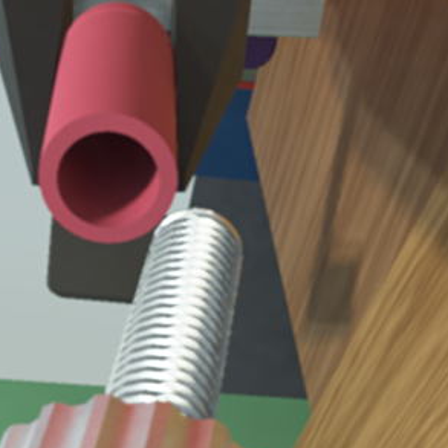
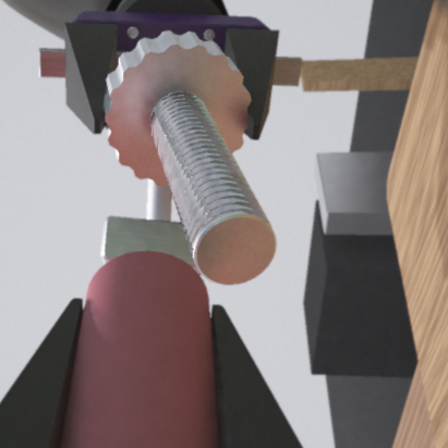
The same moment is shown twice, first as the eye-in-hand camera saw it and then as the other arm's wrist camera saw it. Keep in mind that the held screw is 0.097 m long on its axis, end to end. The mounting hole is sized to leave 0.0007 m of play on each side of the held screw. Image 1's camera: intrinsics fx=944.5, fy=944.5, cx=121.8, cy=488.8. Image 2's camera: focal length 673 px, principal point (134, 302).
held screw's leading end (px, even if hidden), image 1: (197, 249)
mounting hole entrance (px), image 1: (107, 181)
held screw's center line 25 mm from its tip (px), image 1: (181, 314)
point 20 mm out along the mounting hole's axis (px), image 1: (103, 230)
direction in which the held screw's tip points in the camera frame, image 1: [0.18, -0.69, 0.70]
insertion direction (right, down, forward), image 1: [0.03, -0.71, 0.71]
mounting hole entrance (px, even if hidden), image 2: (147, 302)
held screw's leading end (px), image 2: (235, 252)
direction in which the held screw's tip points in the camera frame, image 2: [0.11, 0.59, -0.80]
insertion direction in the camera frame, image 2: [-0.04, 0.59, -0.80]
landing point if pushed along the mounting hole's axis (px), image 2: (237, 262)
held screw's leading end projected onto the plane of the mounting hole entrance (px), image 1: (196, 238)
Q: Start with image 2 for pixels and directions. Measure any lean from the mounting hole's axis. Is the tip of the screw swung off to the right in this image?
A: Yes.
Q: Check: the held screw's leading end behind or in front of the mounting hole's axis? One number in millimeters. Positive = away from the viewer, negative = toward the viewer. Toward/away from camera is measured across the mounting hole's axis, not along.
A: -10
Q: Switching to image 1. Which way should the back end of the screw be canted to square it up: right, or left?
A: It should be canted right.
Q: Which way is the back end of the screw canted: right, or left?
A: It's canted left.
